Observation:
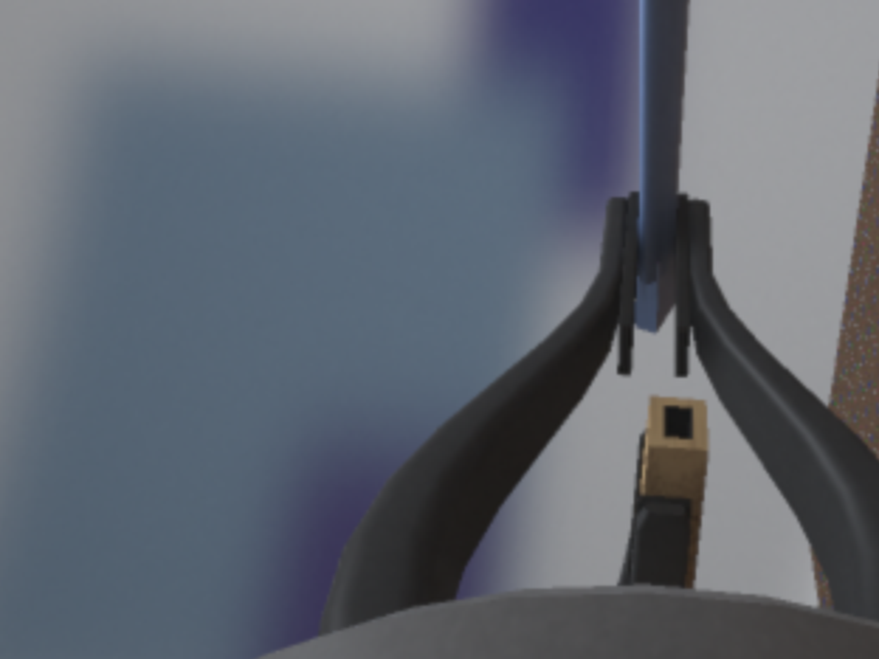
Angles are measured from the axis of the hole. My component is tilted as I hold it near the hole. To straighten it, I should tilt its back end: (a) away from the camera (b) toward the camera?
a
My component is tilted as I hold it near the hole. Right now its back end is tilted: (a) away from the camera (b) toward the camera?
b
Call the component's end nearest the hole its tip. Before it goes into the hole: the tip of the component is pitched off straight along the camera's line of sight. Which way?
Away from the lens
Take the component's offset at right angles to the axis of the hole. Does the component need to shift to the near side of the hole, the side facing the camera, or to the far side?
near
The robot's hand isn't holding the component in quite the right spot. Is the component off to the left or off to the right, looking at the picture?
It's off to the left.
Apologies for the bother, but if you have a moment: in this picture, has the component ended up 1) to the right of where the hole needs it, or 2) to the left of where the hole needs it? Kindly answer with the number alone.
2
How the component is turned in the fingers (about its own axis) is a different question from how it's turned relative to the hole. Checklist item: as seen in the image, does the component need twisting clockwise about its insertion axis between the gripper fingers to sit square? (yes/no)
No
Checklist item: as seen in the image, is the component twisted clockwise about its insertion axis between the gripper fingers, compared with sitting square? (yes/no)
Yes
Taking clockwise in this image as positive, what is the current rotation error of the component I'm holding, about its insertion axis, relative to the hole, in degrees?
+22°
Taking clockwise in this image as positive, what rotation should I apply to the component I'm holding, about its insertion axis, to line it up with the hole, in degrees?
-22°
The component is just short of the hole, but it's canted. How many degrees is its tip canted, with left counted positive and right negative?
-3°
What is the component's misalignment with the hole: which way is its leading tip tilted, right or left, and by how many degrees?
Right, 3 degrees
